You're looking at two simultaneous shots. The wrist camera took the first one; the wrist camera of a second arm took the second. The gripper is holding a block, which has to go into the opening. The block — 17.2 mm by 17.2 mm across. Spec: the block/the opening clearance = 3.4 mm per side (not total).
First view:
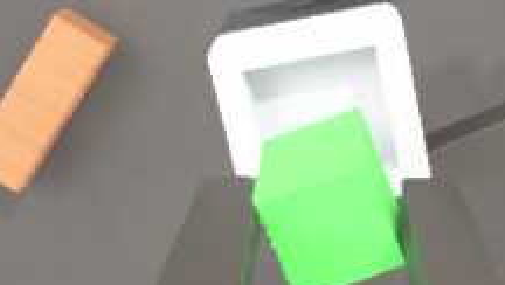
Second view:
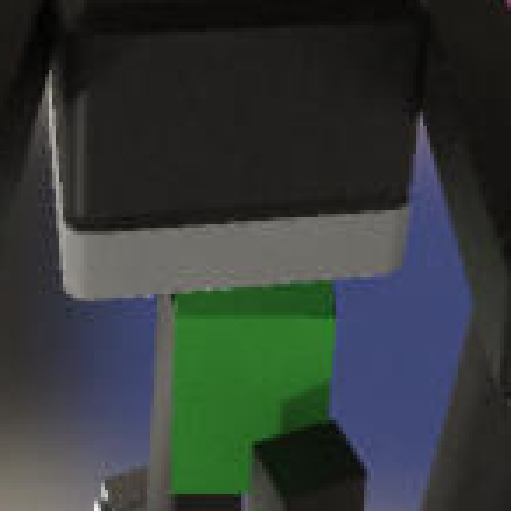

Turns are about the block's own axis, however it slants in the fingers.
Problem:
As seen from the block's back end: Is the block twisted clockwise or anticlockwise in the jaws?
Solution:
Anticlockwise
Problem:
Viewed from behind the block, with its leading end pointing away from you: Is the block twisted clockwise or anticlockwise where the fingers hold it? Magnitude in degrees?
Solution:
22.1 deg anticlockwise
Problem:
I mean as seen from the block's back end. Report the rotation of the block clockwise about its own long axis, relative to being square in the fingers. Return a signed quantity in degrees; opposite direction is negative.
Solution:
-22.1
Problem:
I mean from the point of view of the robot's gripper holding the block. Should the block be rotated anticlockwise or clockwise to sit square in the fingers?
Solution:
Clockwise
